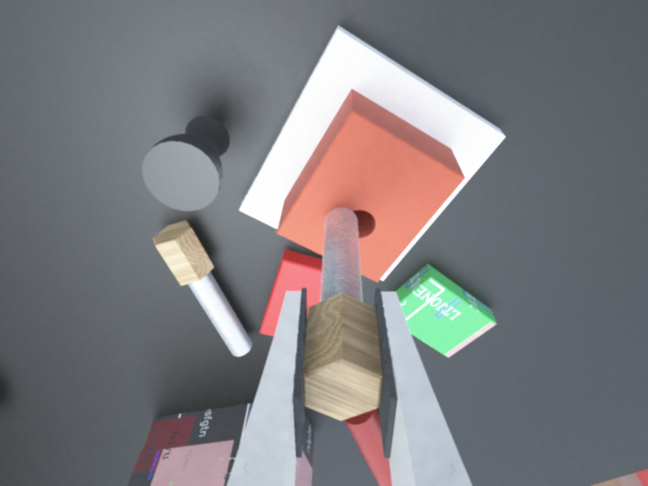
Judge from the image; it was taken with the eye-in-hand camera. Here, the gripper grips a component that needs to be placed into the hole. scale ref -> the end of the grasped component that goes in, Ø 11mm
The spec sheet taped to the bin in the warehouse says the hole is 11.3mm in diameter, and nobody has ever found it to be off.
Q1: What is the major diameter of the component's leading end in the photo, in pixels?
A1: 33 px
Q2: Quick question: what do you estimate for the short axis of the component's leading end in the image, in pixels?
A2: 28 px
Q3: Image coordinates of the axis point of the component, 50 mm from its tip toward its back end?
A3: (341, 322)
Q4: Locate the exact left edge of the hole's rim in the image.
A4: (342, 224)
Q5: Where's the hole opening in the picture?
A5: (359, 224)
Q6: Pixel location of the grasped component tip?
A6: (341, 222)
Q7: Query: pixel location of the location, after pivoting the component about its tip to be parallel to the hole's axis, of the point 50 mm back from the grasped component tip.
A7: (339, 329)
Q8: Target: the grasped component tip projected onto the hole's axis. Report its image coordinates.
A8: (359, 228)
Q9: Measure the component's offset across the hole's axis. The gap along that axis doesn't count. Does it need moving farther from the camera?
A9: Yes.
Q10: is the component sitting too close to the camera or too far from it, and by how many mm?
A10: too close to the camera, 2.7 mm
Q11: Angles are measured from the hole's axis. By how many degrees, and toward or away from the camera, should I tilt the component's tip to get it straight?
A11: 2.7 degrees, toward the camera.
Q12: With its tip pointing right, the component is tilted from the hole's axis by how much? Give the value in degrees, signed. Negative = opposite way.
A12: -0.7
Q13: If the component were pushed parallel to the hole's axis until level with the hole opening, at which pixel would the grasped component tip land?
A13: (341, 217)
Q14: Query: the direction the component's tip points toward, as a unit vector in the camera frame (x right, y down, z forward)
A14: [0.03, -0.52, 0.85]
